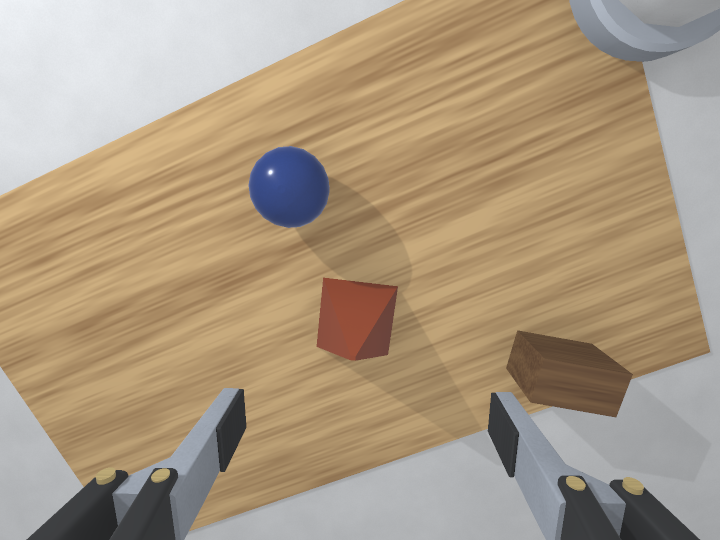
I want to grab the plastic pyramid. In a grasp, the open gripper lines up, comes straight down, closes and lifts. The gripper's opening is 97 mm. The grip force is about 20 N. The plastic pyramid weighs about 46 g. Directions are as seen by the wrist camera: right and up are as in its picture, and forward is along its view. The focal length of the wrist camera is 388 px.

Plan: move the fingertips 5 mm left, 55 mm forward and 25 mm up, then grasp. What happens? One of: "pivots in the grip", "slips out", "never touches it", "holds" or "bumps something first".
holds

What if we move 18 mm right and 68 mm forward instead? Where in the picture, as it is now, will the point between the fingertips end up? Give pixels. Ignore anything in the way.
[395, 367]

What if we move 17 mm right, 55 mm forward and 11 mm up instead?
[396, 352]
